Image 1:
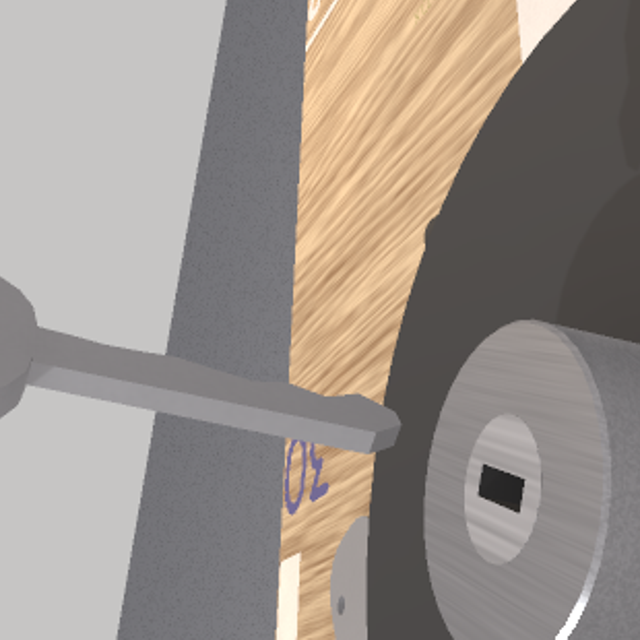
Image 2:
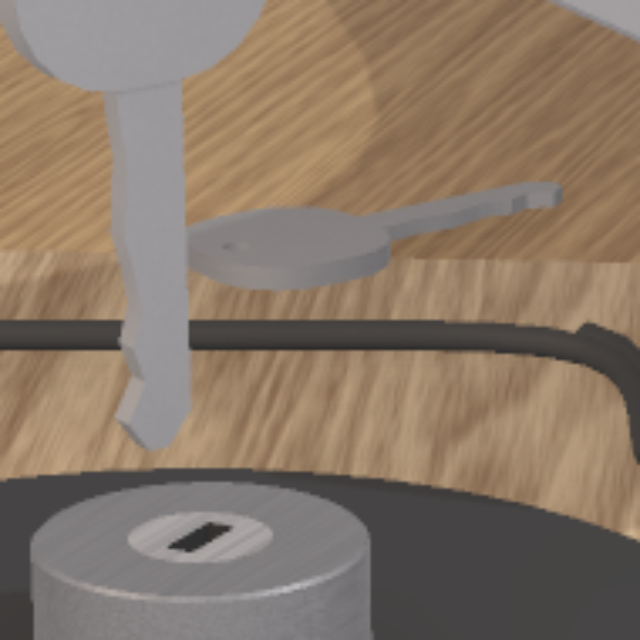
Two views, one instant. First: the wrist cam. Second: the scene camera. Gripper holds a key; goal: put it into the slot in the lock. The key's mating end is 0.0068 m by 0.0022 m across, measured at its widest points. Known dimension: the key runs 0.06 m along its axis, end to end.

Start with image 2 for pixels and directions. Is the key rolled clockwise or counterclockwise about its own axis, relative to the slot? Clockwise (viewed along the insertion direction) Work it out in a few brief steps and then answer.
Across its tip, its midline runs from (142, 447) to (162, 442)
Matched to the slot, that would run from (146, 448) to (158, 441)
So it's rolled about 25° clockwise
Final answer: clockwise

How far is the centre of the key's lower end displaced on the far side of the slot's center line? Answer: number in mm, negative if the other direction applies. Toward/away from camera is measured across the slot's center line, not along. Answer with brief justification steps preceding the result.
Image 2: tip at (152, 445), slot at (200, 537)
Image 1: tip at (394, 428), slot at (500, 487)
Let g be the gap along the axis, d the offset away from image 2's camera, and s the offset to the right in image 2
s ≈ -4.0 mm
In image 2 it looks 8.3 mm out along the axis: 0.94 g + 0.35 d = 8.3
In image 1 it looks 9.3 mm out along the axis: 0.88 g - 0.42 d - 0.22 s = 9.3
Solving: g = 9.2 mm, d = -0.9 mm
Final answer: -0.9

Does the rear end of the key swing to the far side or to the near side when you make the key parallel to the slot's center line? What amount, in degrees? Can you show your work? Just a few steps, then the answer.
Tip at (152, 445)
30 mm back along its center line: (142, 119)
If it were straight, that would be at (141, 117)
The difference has a component of 2.2 px to the near side
At about 3.16 px/mm, that's 2.2 / 3.16 = 0.7 mm
Its rear end leans asin(0.7 / 30) = 1° that way, so its tip points to the far side
Final answer: 1 degree to the far side
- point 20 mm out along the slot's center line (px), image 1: (283, 440)
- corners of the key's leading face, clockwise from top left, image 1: (395, 411), (401, 424), (393, 445), (387, 433)
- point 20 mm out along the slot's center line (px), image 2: (194, 324)
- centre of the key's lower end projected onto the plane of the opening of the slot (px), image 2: (155, 542)
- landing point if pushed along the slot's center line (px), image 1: (490, 449)

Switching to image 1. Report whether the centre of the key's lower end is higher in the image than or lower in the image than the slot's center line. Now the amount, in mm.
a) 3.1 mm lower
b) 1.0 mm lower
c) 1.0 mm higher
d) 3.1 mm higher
d
